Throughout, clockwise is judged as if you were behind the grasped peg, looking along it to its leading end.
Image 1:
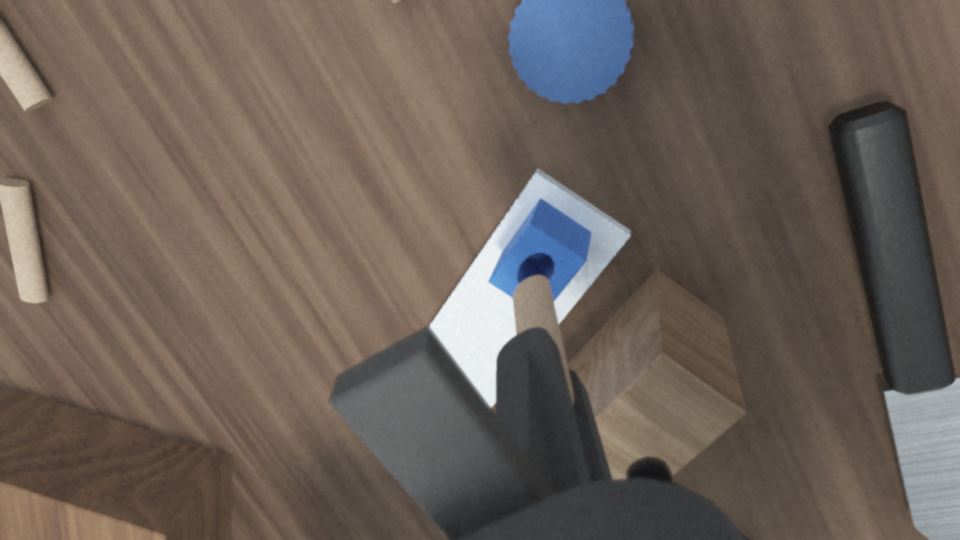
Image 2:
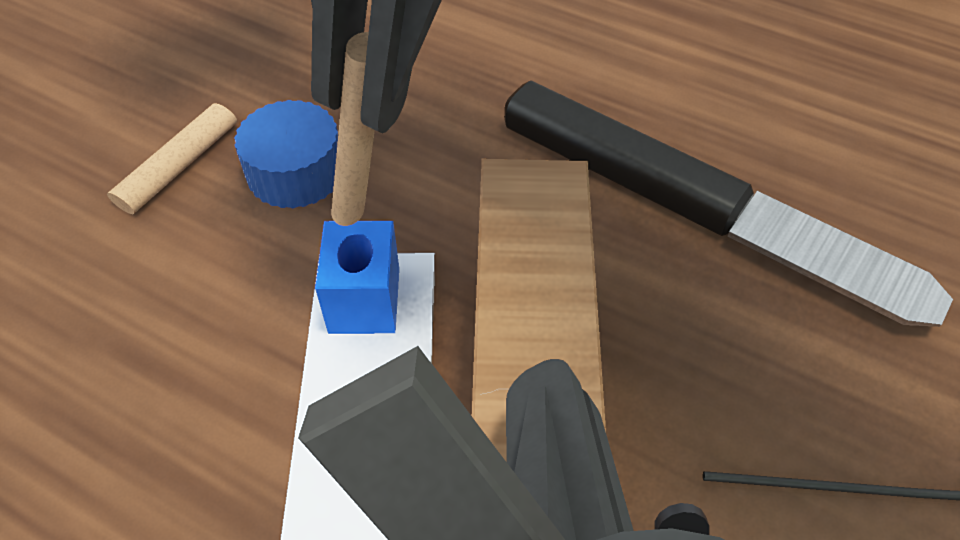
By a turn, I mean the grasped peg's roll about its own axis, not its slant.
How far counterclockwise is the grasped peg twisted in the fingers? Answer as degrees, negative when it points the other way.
14
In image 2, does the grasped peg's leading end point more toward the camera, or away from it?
Away
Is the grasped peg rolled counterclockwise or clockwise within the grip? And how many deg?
Counterclockwise, 14 degrees
